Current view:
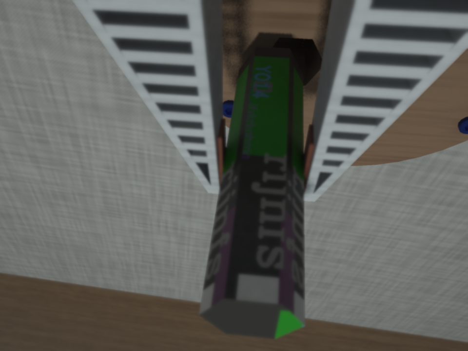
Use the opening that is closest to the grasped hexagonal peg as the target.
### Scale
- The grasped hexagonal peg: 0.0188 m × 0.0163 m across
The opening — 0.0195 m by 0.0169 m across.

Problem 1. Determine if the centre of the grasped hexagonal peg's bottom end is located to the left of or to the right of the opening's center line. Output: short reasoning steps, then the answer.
Tip at (270, 72), opening at (292, 62)
Gap along the axis ≈ 8.7 mm
Pushed straight in, it lands at (272, 55)
Its miss has a component of 21.2 px to the left
Scale that way ≈ 3.26 px/mm
Offset = 21.2 / 3.26 = 6.5 mm
Answer: Left

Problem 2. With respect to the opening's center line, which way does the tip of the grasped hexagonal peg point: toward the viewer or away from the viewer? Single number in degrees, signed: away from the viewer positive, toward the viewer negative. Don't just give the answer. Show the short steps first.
If it were straight, the grasped hexagonal peg would be seen about 35° from end-on
It's seen about 35° from end-on
Its tail end leans 35 - 35 = 0°
Answer: 0

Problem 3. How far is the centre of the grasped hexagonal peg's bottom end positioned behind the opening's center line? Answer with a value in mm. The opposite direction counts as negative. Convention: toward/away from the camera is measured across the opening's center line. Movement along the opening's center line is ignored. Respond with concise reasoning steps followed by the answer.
Tip at (270, 72), opening at (292, 62)
Gap along the axis ≈ 8.7 mm
Pushed straight in, it lands at (272, 55)
Its miss has a component of 7.3 px toward the viewer
Scale that way ≈ 2.81 px/mm
Offset = 7.3 / 2.81 = 2.6 mm
Answer: -2.6
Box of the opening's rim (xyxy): [263, 37, 323, 85]
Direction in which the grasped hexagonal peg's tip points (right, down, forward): [0.10, -0.76, 0.64]
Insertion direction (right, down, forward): [0.10, -0.76, 0.64]
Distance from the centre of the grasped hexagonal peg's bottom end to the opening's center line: 7.0 mm
